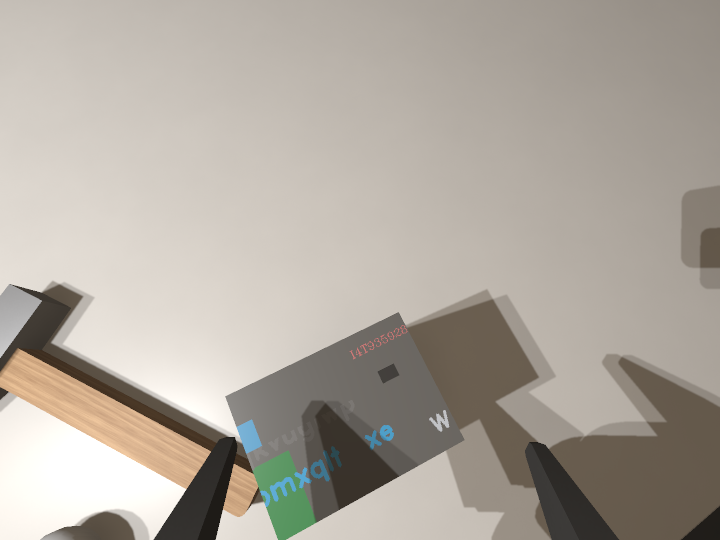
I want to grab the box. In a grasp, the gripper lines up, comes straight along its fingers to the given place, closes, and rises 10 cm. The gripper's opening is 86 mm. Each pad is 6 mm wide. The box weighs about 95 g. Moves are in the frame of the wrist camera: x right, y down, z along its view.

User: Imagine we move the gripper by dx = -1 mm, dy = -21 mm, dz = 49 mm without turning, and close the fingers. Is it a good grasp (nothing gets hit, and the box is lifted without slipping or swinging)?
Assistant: No.

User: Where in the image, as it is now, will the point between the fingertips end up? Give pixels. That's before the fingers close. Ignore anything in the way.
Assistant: (373, 341)
